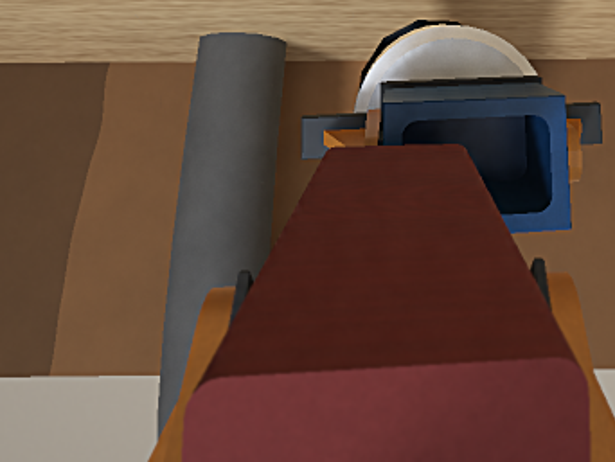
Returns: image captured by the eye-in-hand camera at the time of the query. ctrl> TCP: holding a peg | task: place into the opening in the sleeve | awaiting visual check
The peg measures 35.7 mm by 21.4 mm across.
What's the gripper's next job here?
Shift the peg 20.6 mm right and 4.3 mm up in the image. Then slide it straight in.
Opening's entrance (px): (477, 166)
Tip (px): (396, 190)
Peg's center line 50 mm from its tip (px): (395, 263)
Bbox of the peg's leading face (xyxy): [320, 143, 468, 239]
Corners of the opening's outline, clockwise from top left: (401, 121), (549, 114), (553, 211), (402, 221)

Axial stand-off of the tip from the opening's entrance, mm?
Unclear when looking along the axis: probably 0 to 15 mm. A look from the side would settle it.
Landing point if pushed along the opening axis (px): (396, 186)
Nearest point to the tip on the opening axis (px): (479, 170)
